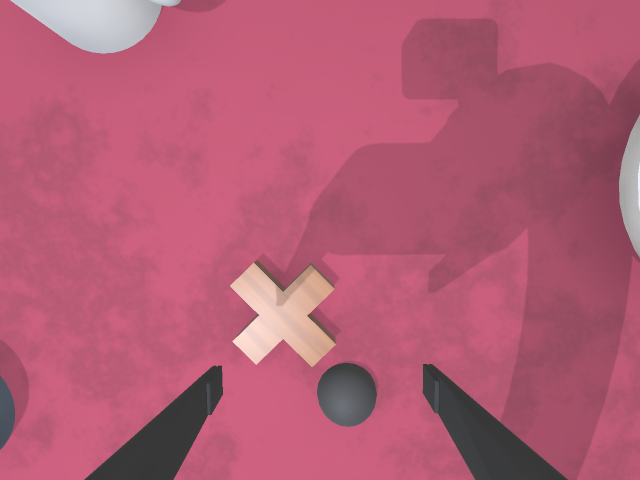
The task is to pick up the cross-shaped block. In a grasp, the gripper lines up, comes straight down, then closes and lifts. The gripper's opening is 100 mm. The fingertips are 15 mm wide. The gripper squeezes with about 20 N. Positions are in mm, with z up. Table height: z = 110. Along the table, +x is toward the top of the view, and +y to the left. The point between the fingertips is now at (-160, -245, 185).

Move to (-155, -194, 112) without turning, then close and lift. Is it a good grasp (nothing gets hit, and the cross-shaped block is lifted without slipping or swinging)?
No.
